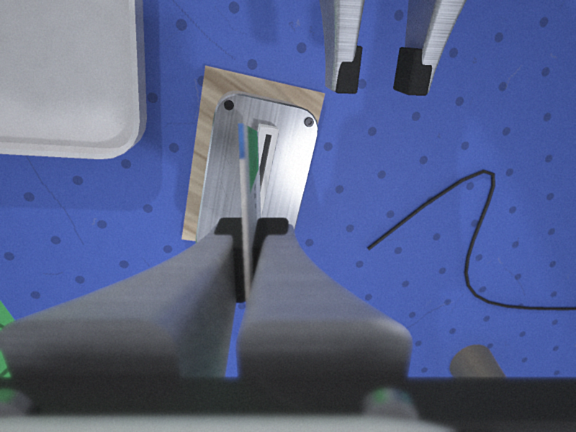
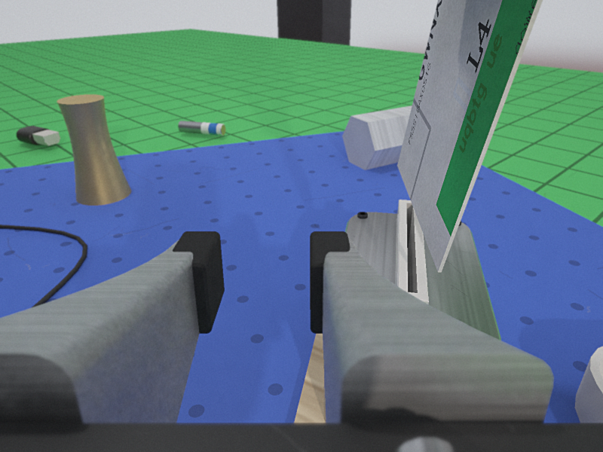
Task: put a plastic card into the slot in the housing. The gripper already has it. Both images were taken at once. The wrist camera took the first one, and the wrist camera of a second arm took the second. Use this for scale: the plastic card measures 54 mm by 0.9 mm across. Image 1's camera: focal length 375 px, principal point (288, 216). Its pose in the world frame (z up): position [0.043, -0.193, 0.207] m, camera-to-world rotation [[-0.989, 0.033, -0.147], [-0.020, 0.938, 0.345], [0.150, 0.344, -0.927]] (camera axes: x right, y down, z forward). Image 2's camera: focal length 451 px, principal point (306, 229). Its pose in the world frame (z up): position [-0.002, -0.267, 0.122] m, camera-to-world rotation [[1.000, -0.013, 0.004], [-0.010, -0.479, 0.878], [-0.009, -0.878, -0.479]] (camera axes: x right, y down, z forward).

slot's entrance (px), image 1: (256, 198)
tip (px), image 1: (259, 200)
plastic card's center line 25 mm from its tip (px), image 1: (257, 212)
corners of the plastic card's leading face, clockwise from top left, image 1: (256, 135), (258, 135), (262, 260), (260, 260)
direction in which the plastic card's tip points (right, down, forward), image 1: [-0.05, -0.20, 0.98]
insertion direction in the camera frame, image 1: [-0.15, -0.34, 0.93]
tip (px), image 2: (415, 210)
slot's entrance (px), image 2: (411, 240)
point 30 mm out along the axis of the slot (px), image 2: (421, 148)
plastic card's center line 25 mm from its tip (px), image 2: (438, 133)
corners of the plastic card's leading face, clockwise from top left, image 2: (397, 167), (400, 168), (439, 269), (436, 268)
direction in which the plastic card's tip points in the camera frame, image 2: [-0.09, 0.79, 0.60]
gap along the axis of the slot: 12 mm
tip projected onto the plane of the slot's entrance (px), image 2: (411, 244)
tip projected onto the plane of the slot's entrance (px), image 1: (257, 192)
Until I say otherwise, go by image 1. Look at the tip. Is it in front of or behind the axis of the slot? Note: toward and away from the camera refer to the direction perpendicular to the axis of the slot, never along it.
in front
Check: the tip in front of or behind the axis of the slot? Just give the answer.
in front
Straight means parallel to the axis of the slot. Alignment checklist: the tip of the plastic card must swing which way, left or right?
left
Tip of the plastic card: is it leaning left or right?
Right.
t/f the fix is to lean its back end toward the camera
false
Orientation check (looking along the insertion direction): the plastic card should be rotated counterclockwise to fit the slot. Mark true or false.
False
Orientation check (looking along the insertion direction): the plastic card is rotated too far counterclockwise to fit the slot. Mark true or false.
True
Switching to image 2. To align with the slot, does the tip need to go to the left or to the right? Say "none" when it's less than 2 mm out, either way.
none
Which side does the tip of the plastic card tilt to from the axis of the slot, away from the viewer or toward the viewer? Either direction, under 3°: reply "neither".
away
